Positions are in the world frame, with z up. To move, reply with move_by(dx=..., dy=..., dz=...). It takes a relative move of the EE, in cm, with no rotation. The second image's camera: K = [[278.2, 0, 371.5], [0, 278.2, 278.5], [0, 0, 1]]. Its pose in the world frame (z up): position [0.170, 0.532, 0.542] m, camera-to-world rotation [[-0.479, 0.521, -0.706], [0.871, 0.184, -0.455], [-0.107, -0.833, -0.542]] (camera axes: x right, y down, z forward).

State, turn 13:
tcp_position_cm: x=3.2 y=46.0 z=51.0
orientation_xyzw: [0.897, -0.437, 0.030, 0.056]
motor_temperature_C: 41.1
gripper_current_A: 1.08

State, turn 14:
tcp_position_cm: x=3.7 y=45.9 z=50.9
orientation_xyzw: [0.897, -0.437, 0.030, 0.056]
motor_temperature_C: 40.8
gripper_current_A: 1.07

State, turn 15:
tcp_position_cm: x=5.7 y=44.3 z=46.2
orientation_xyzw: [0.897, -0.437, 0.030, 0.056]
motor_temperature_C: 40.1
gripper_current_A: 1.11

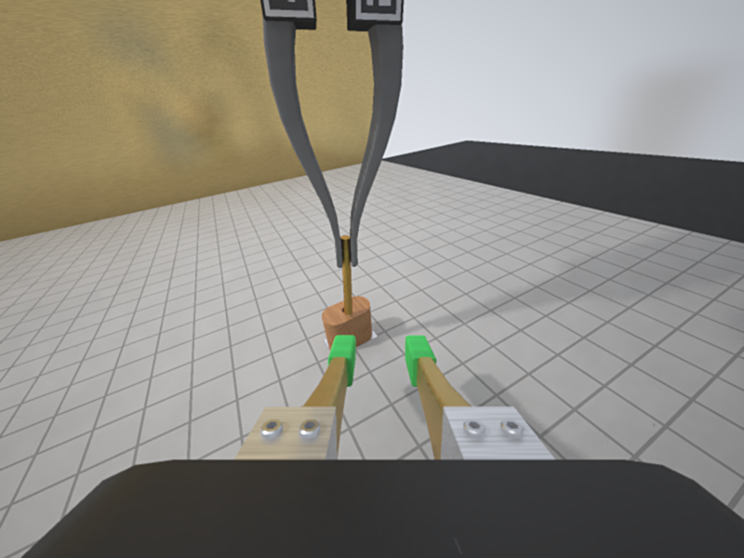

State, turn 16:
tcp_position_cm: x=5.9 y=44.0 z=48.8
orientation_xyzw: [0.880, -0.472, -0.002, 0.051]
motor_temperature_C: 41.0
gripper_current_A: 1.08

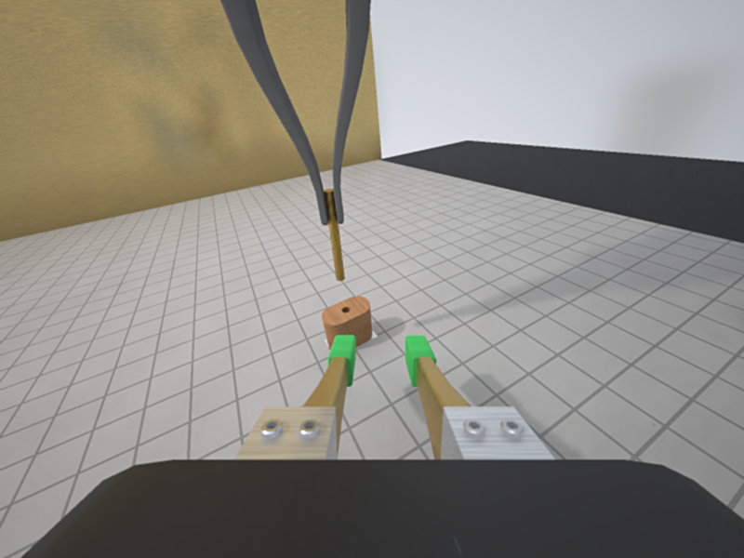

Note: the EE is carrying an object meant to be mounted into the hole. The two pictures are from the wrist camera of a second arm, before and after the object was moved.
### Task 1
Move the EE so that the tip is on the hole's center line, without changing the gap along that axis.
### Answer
move_by(dx=-0.2, dy=-0.1, dz=0.0)
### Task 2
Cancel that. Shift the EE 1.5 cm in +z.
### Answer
move_by(dx=0.0, dy=0.0, dz=1.5)
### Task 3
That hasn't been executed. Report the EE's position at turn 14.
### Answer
x=3.7 y=45.9 z=50.9
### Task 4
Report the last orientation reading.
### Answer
[0.880, -0.472, -0.002, 0.051]
